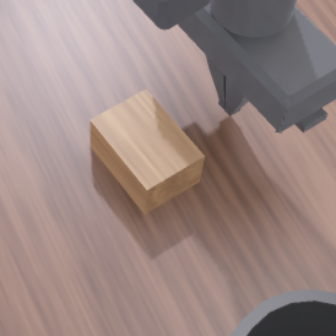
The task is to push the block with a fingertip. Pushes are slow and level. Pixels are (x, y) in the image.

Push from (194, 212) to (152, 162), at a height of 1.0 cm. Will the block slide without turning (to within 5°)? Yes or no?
Yes
